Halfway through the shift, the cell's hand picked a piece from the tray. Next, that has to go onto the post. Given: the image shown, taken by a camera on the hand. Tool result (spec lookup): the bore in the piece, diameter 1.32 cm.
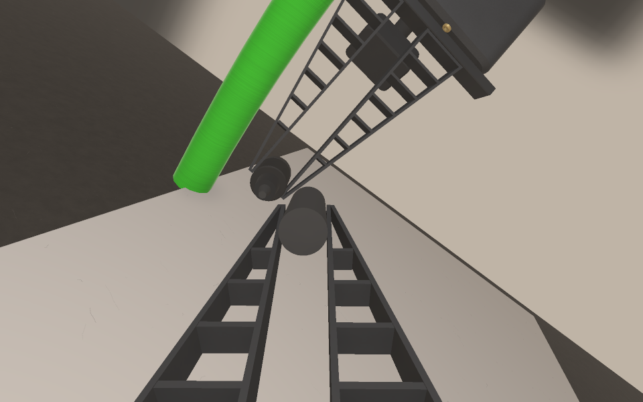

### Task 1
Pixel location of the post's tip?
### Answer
(262, 194)

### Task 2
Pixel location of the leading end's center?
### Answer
(308, 203)

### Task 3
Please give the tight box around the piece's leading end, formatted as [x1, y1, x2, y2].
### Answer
[291, 186, 325, 220]

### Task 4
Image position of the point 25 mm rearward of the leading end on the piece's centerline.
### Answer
(306, 214)

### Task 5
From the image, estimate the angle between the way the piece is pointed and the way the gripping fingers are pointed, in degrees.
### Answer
18

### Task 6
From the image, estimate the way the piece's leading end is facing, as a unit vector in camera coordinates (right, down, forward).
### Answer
[0.00, -0.17, 0.99]

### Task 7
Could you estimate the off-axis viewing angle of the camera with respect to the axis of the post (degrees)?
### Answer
19

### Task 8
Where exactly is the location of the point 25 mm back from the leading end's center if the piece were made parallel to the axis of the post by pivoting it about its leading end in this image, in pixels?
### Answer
(305, 223)

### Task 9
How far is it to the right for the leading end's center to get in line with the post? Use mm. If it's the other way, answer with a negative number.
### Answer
-22

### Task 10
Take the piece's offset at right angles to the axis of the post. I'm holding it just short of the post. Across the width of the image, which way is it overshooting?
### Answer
To the right.

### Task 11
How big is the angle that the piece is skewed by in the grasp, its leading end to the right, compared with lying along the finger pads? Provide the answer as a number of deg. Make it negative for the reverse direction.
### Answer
0

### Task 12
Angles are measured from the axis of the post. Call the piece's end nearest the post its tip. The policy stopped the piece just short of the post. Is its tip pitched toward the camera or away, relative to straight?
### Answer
Its tip is pitched away from the camera.

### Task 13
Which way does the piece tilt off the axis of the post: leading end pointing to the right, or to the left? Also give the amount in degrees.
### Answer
2 deg right
